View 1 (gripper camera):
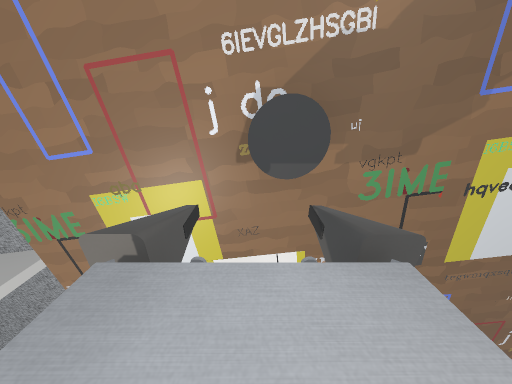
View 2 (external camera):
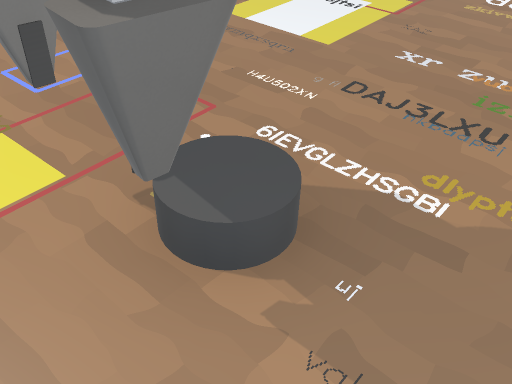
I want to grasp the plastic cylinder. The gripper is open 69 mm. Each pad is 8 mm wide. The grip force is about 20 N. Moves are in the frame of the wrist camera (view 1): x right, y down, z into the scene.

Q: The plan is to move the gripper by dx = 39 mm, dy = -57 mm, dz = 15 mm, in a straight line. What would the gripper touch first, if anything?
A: The plastic cylinder

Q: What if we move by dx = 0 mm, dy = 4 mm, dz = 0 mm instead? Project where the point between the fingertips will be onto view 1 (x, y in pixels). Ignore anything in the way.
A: [254, 216]

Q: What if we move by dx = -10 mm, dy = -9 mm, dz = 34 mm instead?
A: [242, 195]

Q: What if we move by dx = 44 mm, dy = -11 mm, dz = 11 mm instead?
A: [318, 193]
